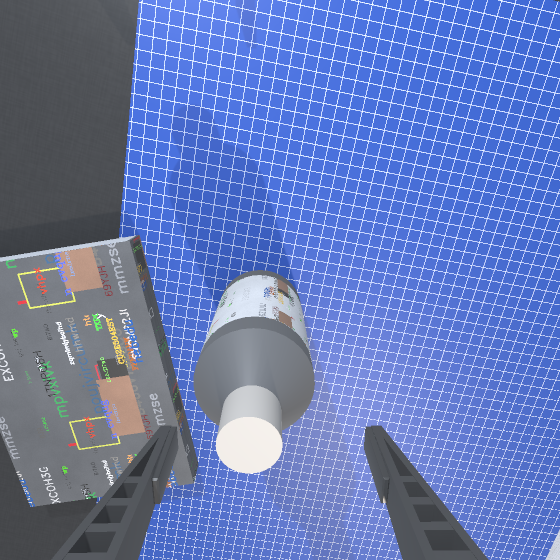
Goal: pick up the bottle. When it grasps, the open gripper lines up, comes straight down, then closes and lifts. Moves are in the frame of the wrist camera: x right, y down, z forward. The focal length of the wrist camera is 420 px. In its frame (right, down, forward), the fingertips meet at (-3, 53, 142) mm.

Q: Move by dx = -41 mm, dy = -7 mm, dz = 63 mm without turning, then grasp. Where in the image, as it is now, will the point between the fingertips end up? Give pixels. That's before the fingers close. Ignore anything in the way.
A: (190, 374)

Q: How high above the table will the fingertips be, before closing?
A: 130 mm

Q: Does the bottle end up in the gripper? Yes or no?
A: No
